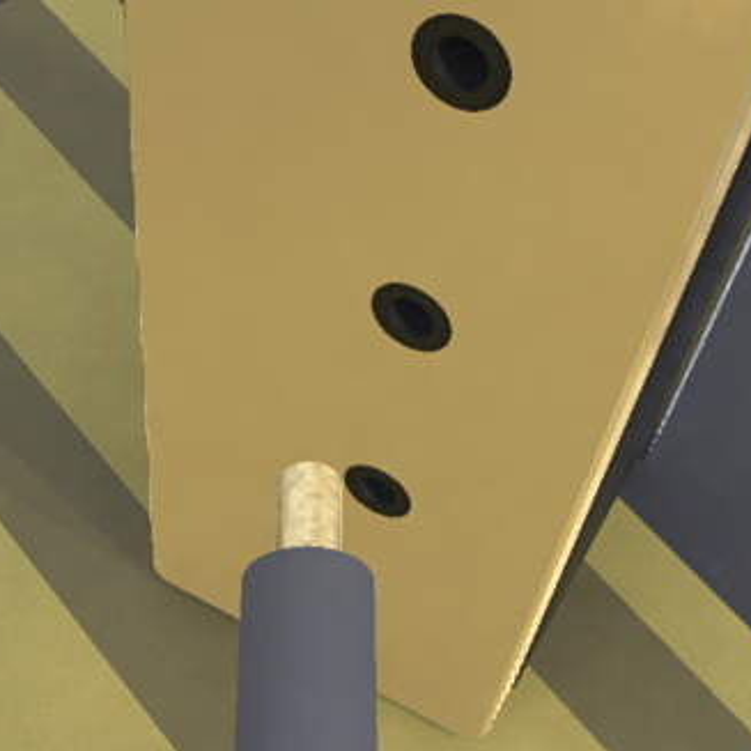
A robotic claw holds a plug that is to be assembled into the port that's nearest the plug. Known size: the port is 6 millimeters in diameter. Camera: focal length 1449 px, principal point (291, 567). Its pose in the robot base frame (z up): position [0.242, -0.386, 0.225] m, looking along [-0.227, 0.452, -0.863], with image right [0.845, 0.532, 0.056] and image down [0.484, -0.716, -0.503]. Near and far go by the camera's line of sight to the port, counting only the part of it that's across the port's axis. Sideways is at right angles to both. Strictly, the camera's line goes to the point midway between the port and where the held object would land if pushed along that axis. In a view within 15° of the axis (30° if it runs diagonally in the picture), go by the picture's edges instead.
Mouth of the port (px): (460, 63)
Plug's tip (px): (309, 475)
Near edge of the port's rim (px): (474, 42)
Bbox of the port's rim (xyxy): [432, 35, 489, 91]
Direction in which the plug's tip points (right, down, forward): [0.02, -0.83, 0.55]
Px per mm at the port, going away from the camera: 8.3
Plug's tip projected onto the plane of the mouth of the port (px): (513, 174)
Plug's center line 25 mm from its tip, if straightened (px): (152, 705)
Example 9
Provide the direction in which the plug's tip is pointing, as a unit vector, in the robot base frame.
[-0.51, 0.86, -0.06]
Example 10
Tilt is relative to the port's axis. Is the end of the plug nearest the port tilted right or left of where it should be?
left
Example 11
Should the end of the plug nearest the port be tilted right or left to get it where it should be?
right
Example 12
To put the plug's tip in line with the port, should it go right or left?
Left
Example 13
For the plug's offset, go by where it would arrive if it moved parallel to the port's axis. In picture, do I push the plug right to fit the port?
No
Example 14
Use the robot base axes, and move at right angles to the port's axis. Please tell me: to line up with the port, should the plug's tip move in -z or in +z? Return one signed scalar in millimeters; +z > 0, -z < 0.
+10.1
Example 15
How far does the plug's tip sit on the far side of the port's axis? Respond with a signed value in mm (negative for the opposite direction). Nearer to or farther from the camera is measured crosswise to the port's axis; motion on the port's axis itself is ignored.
+7.3
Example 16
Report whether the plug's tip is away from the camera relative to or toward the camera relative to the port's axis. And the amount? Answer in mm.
Away, 7.3 mm
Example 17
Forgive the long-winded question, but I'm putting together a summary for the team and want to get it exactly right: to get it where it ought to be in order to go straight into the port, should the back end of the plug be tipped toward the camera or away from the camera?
Away
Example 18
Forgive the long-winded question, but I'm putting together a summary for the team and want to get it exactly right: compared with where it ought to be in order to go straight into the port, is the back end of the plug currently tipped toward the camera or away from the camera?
Toward
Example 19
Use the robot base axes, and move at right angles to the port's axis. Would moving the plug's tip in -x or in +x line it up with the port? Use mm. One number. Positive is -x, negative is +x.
+7.6
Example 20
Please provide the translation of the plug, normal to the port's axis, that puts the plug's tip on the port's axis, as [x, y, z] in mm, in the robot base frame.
[-7.6, -0.4, 10.1]
